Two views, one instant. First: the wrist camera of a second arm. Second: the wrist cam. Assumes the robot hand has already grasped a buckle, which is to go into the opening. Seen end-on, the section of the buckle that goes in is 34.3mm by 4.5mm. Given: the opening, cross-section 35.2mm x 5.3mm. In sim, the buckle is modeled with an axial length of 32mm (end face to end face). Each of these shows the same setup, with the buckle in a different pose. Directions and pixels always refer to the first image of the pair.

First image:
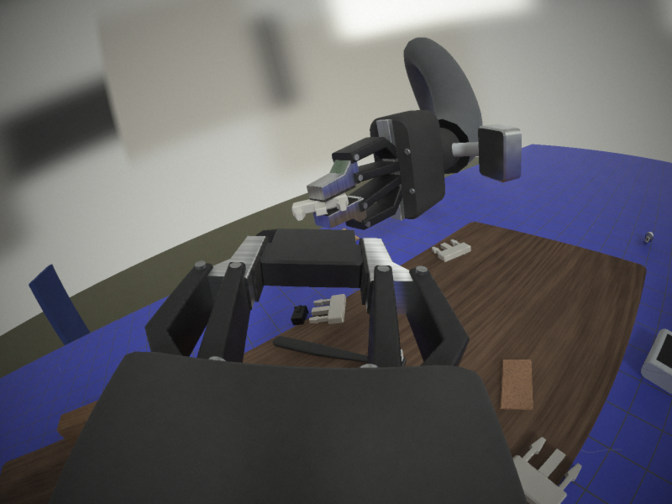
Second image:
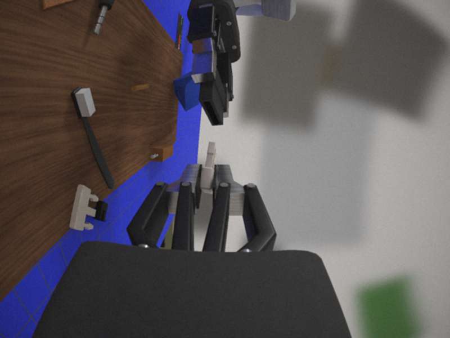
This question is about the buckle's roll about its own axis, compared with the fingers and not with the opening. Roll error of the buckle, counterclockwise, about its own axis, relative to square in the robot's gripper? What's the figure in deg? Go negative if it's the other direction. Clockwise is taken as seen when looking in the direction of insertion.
0.4
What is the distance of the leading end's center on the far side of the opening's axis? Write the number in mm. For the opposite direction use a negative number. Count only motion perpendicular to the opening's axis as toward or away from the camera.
-2.7
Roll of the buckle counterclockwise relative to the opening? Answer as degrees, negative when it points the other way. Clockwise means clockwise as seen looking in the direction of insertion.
-12.6
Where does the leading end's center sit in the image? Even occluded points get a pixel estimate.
(321, 212)
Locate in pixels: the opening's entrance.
(315, 237)

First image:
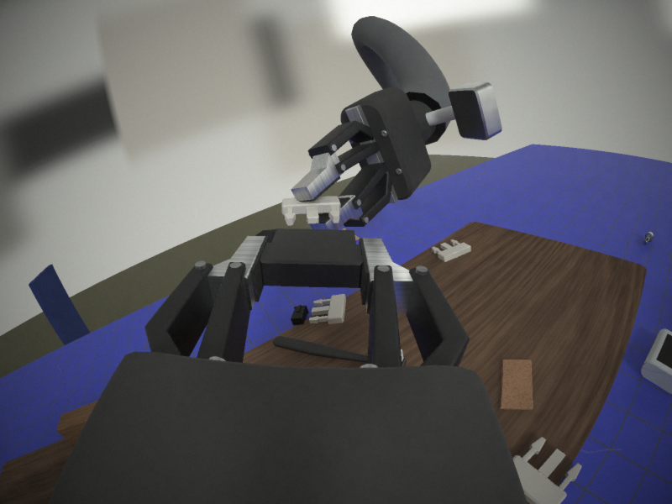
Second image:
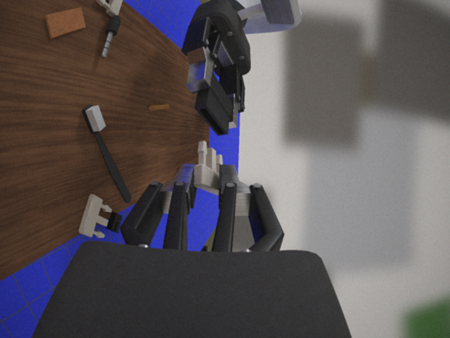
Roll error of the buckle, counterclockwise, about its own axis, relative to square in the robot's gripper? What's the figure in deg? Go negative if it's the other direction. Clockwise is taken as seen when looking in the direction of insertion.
24.1
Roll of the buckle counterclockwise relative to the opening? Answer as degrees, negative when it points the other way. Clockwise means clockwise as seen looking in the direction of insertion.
-1.3
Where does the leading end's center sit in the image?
(313, 220)
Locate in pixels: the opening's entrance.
(315, 237)

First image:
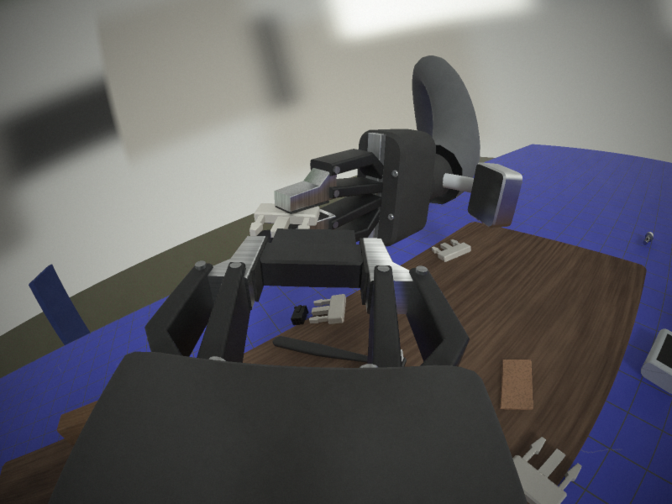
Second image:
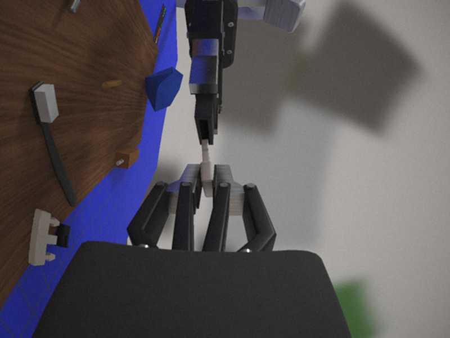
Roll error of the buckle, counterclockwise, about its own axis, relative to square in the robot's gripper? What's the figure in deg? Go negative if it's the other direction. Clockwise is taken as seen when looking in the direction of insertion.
0.3
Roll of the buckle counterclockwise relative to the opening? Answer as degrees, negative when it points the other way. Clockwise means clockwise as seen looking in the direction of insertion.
0.0
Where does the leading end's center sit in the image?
(276, 234)
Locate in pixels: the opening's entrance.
(315, 237)

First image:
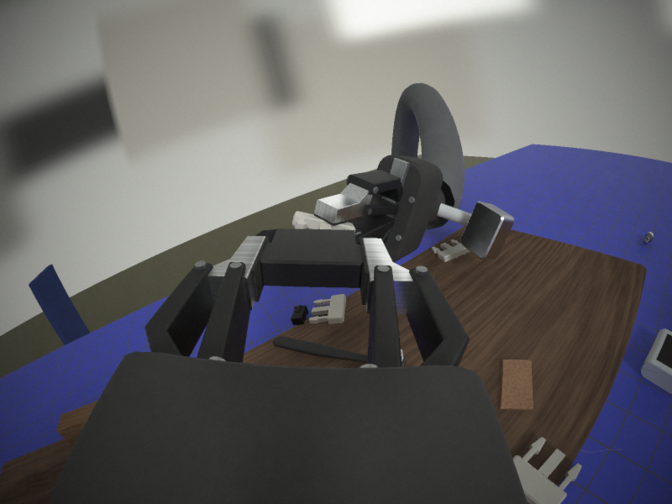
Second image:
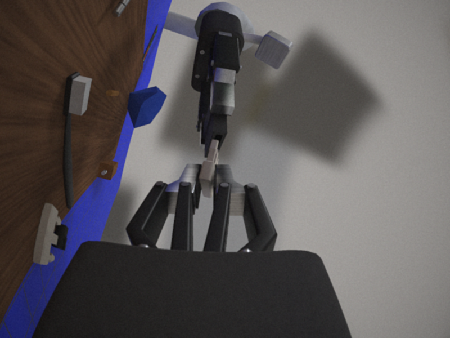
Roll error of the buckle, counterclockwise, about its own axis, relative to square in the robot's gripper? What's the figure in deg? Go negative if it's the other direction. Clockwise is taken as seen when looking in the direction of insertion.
0.1
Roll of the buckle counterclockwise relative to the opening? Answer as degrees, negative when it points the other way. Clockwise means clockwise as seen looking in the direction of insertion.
12.4
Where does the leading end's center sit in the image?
(324, 233)
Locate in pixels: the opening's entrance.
(315, 237)

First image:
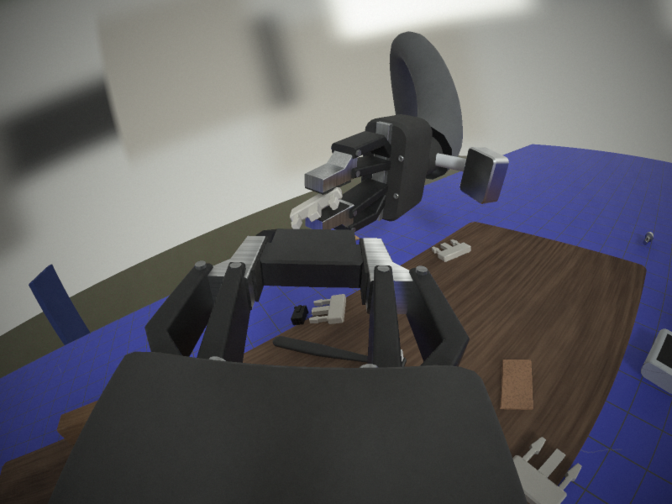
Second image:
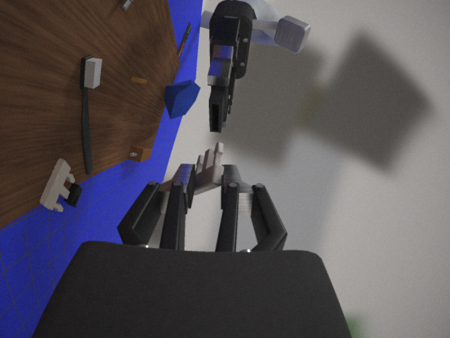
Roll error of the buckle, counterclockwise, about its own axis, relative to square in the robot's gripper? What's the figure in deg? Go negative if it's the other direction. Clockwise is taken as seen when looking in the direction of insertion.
-31.9
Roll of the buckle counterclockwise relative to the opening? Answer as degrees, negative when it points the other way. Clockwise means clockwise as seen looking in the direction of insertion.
-31.6
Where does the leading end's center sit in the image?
(314, 217)
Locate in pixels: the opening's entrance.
(315, 237)
